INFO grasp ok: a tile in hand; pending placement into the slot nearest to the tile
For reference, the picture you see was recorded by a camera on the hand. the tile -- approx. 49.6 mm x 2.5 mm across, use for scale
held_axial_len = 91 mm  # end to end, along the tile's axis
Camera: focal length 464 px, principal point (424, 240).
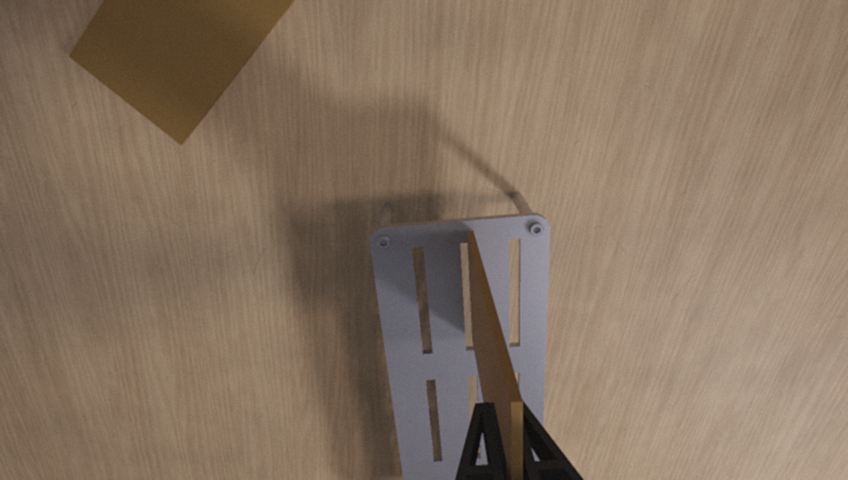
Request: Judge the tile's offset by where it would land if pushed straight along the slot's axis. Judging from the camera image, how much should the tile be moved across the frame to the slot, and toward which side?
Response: 2.6 mm toward the left

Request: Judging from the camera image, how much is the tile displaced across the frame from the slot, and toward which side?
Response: 2.6 mm toward the right

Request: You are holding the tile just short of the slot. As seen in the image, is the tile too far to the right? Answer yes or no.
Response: Yes

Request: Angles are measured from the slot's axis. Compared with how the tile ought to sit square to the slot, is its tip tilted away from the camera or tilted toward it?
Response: Away from the camera

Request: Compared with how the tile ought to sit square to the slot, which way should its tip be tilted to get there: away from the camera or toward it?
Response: Toward it

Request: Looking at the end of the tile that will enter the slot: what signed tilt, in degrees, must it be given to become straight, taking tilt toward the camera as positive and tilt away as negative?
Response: 2°

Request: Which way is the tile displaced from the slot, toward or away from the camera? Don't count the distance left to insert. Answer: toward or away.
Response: toward

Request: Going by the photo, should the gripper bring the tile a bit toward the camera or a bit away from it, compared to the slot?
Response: A bit away from the camera, 5.7 mm.
